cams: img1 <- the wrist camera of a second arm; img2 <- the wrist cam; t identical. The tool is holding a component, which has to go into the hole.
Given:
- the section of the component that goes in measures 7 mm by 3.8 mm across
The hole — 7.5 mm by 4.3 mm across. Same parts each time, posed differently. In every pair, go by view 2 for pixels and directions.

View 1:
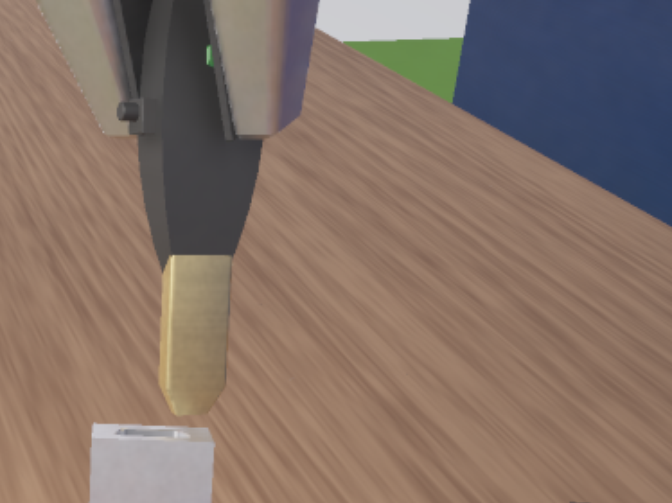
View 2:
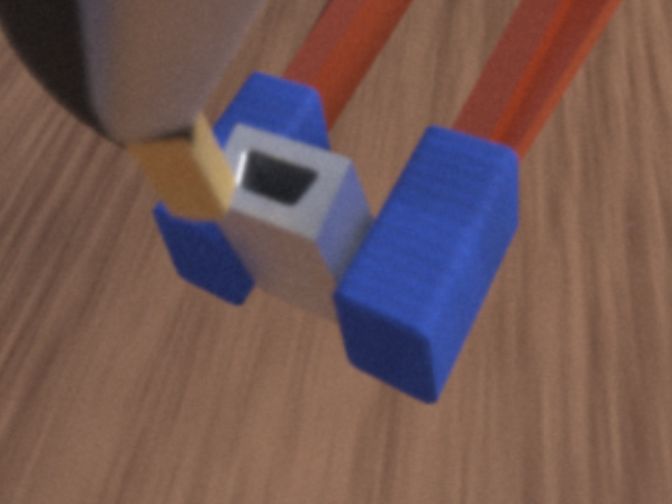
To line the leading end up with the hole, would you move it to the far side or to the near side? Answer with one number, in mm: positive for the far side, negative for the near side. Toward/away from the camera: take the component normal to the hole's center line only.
0.6
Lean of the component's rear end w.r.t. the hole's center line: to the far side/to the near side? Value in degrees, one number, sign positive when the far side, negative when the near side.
0
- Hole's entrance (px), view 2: (273, 177)

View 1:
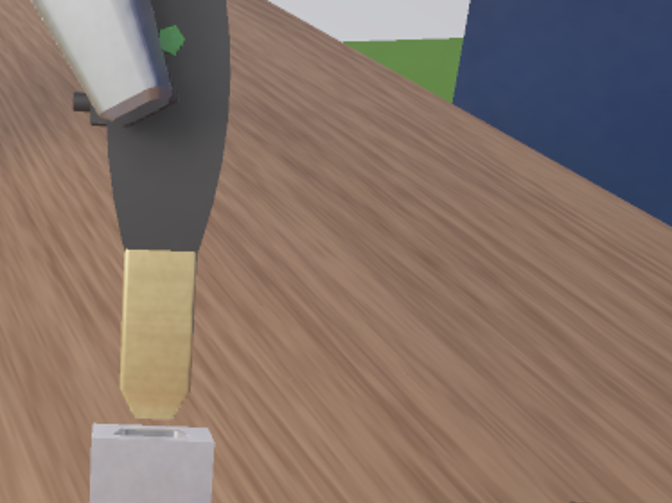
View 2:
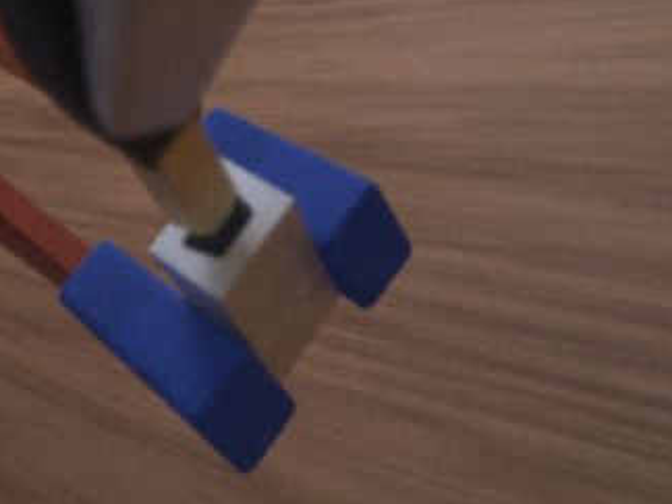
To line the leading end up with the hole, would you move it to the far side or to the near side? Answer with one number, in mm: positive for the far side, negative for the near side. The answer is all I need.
0.0
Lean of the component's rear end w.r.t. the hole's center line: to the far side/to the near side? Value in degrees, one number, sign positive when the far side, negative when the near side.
0
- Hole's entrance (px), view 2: (219, 224)

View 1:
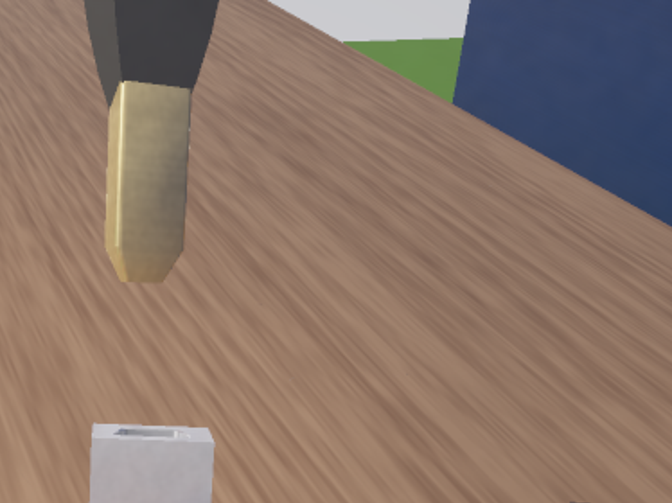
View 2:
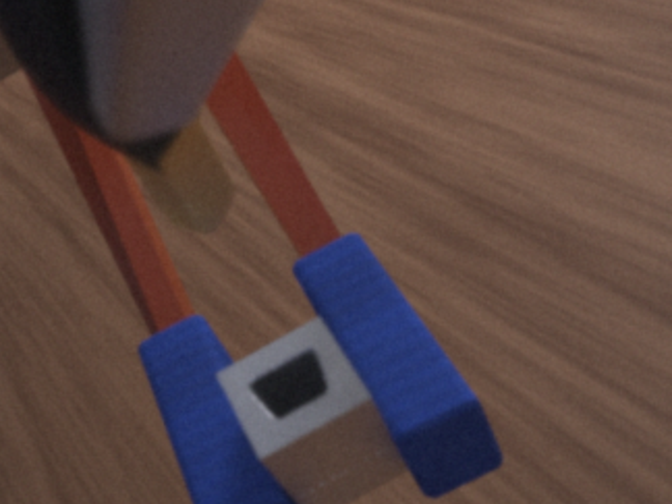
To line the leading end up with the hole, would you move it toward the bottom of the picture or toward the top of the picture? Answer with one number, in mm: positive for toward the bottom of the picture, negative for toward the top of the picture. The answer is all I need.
10.8
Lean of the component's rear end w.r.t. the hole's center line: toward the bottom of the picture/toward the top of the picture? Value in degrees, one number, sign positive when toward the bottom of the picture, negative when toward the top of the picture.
1
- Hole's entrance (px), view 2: (290, 385)

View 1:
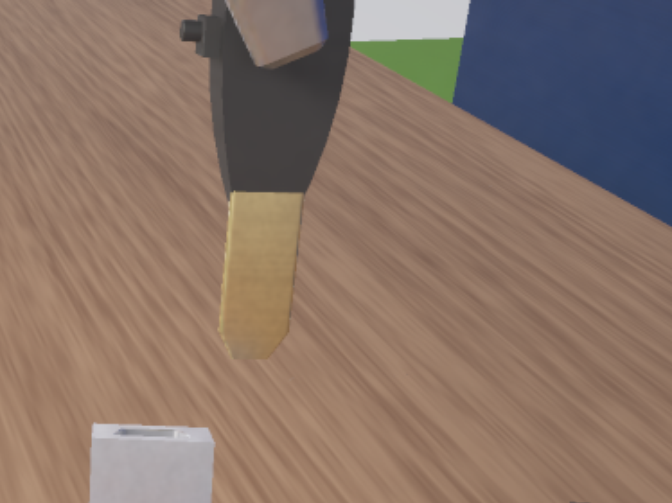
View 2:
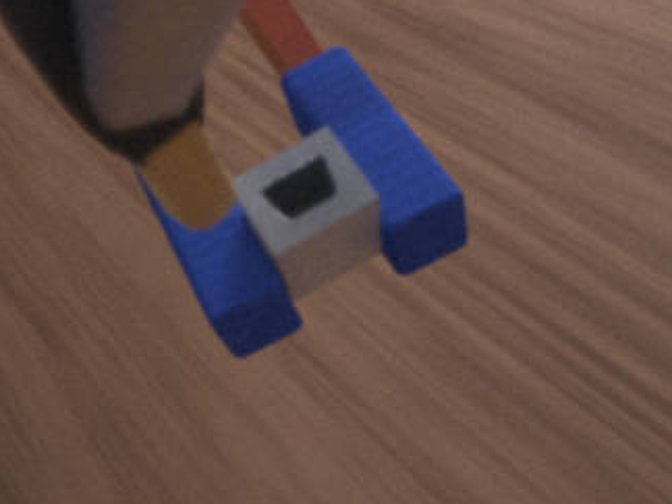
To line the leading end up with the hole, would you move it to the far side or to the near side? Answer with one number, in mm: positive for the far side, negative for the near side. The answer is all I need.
1.9
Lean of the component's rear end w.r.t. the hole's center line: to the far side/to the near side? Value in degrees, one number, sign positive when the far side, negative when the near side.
13
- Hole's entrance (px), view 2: (301, 189)

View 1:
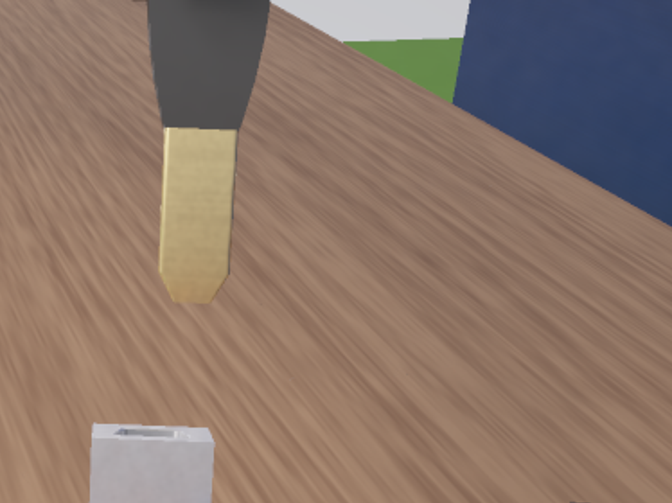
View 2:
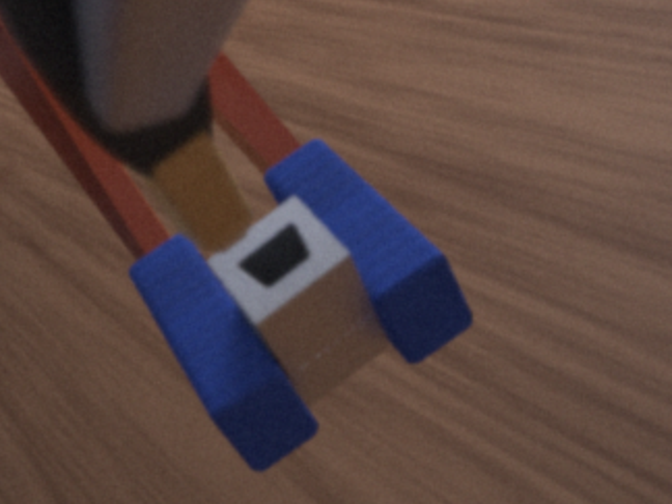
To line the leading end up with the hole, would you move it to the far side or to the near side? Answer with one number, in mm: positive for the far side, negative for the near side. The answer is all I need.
3.1
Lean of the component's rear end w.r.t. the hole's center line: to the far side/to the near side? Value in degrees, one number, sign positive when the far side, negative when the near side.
3
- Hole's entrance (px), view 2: (275, 257)

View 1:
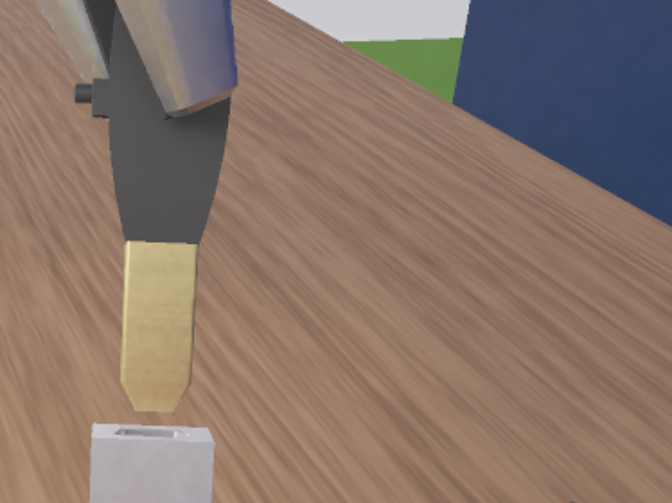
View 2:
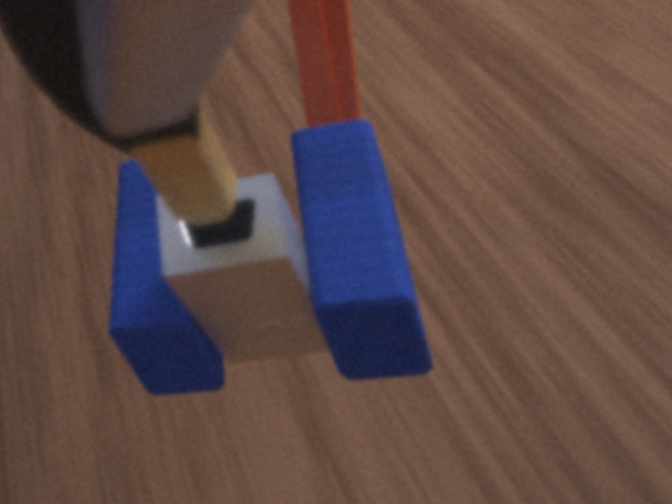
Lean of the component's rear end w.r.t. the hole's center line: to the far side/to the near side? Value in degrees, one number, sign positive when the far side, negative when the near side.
0
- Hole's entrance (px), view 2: (218, 223)
